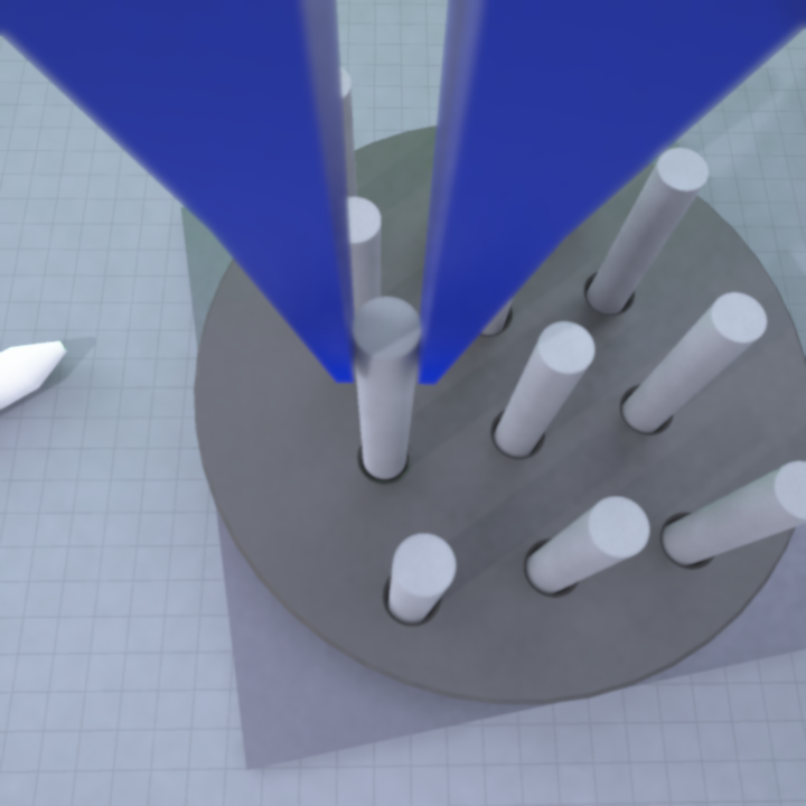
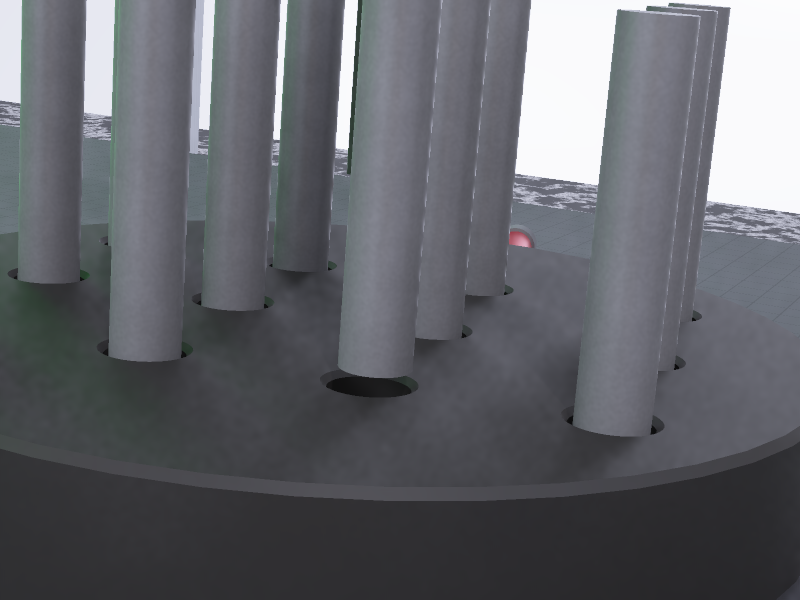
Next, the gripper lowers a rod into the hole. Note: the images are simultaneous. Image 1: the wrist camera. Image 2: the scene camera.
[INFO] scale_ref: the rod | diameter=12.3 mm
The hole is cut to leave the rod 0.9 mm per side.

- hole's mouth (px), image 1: (385, 457)
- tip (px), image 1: (384, 457)
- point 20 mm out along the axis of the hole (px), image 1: (385, 437)
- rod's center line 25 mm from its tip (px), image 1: (385, 431)
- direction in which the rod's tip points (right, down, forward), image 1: [-0.03, 0.34, 0.94]
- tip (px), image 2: (375, 367)
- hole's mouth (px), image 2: (369, 382)
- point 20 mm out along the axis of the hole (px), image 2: (378, 263)
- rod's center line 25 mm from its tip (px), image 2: (386, 216)
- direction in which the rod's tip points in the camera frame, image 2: [-0.08, 0.97, 0.23]
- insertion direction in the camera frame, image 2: [-0.07, 0.97, 0.23]
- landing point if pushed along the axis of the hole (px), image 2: (373, 383)
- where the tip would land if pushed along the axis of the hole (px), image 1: (384, 460)
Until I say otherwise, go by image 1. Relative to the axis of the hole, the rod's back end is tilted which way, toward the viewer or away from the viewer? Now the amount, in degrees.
0°
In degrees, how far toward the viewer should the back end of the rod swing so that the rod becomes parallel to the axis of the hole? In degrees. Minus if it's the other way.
0
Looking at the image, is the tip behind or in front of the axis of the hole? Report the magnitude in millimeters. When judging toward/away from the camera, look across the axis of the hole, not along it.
0.9 mm in front
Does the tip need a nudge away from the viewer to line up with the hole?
yes
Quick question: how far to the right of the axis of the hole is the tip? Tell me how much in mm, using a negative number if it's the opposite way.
-0.1
